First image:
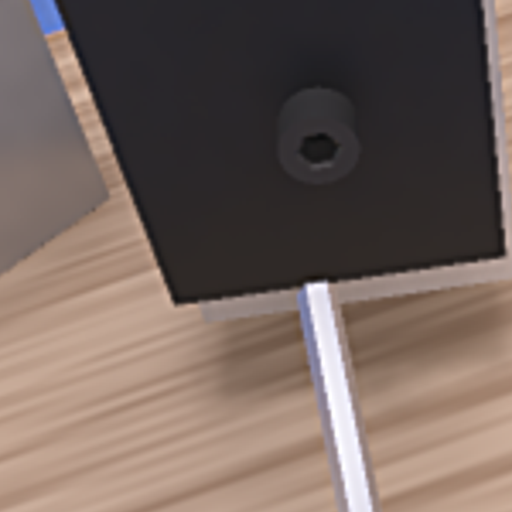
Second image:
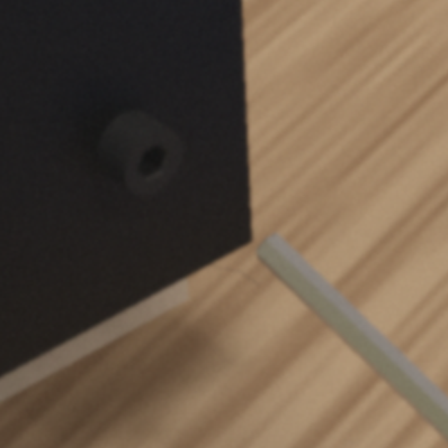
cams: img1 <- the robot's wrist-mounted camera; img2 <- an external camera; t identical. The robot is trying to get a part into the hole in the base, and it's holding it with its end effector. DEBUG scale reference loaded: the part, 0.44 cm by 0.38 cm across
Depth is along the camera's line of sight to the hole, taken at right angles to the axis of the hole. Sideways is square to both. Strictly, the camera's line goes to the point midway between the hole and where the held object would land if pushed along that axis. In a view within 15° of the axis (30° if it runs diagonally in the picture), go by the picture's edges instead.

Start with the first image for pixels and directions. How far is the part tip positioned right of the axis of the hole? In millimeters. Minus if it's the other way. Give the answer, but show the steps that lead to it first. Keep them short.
Tip at (315,289), hole at (318,151)
Gap along the axis ≈ 24.5 mm
Pushed straight in, it lands at (314,153)
Its miss has a component of 4.6 px left
Scale that way ≈ 8.05 px/mm
Offset = 4.6 / 8.05 = 0.6 mm
So: -0.6
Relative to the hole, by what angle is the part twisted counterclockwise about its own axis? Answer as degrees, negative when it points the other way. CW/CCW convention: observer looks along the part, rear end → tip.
-8
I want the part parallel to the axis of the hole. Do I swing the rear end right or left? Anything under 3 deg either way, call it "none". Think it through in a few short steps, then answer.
Tip at (315,289)
20 mm back along its center line: (350,462)
If it were straight, that would be at (317,431)
The difference has a component of 32.4 px right
At about 10.03 px/mm, that's 32.4 / 10.03 = 3.2 mm
Its rear end leans asin(3.2 / 20) = 9° that way, so its tip points left
So: Left
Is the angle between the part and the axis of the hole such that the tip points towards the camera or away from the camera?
Towards
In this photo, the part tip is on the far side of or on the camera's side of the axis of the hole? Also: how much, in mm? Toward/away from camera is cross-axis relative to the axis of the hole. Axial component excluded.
Far side, 0.3 mm
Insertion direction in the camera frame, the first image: [0.02, -0.72, 0.69]
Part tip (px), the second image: (265,244)
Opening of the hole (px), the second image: (153,162)
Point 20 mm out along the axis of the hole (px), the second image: (247,226)
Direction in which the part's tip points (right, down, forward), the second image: [-0.69, -0.66, 0.30]
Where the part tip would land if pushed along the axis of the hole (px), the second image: (150,165)
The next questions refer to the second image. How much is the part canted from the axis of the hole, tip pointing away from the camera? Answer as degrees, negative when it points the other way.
-20
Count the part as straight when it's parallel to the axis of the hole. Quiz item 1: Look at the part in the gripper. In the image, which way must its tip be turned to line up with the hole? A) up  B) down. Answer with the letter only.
B
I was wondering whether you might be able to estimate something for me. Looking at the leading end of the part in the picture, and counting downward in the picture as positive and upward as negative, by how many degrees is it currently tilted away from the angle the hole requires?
-9°
